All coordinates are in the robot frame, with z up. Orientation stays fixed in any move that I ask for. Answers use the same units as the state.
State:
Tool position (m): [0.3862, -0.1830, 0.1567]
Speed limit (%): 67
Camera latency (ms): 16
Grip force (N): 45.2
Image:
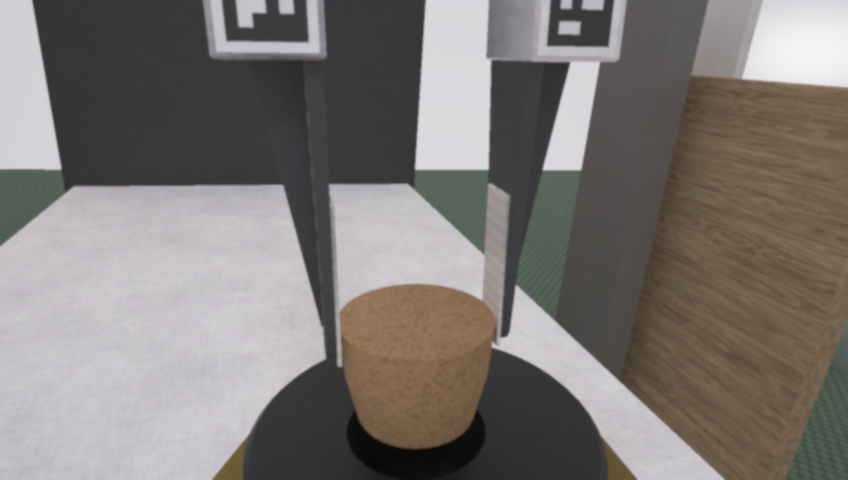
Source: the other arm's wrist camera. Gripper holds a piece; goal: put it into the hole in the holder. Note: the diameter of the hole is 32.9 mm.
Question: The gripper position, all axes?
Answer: [0.3862, -0.1830, 0.1567]
